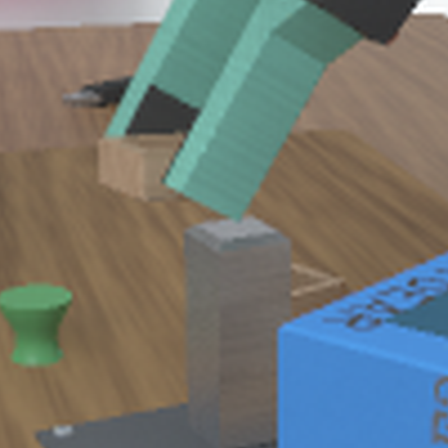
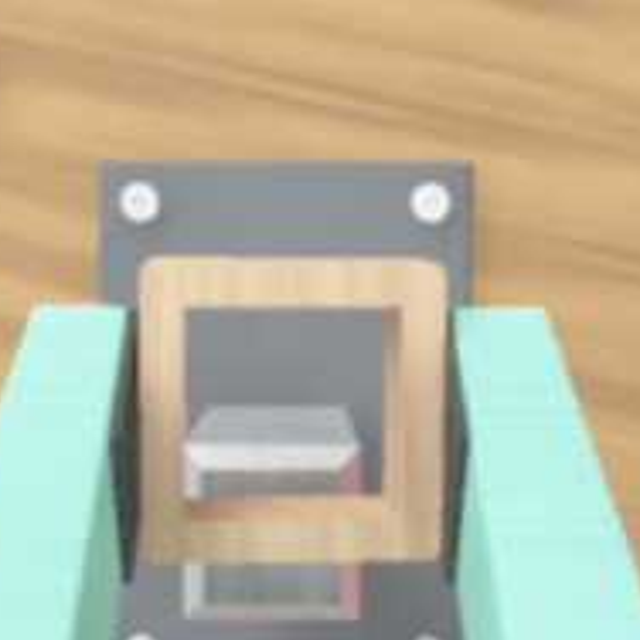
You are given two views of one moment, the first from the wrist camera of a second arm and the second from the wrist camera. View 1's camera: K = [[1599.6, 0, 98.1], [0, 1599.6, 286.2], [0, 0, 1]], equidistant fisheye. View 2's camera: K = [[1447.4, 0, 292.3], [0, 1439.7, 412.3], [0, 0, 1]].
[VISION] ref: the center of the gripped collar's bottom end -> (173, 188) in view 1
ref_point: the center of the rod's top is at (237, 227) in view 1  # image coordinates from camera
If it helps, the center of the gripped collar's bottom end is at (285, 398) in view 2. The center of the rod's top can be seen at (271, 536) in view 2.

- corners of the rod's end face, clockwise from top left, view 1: (196, 224), (250, 216), (278, 231), (222, 239)
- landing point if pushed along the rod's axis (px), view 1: (174, 234)
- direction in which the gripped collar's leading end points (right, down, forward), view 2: [-0.07, -0.14, 0.99]
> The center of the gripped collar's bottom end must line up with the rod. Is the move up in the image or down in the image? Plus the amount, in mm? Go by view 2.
14.3 mm down
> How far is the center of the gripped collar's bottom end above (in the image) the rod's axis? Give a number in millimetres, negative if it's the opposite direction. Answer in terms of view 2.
14.3
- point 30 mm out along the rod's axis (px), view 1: (235, 92)
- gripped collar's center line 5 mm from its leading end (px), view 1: (173, 165)
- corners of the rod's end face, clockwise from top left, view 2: (201, 468), (340, 468), (340, 604), (202, 604)
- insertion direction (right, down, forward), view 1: [0.03, 0.95, 0.32]
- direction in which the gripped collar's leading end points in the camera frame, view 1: [0.01, 0.97, 0.23]
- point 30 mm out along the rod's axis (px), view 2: (265, 604)
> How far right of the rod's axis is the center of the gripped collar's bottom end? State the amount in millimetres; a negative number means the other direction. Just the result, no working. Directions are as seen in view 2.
1.4
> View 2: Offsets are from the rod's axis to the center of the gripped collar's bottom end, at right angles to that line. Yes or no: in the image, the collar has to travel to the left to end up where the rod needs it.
Yes
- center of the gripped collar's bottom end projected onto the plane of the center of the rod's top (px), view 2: (285, 390)
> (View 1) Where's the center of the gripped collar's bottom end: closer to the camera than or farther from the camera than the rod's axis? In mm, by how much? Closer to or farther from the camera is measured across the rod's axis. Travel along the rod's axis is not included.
4.7 mm closer
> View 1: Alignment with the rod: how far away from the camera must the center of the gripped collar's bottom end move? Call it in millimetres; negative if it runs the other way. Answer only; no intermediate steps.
4.7
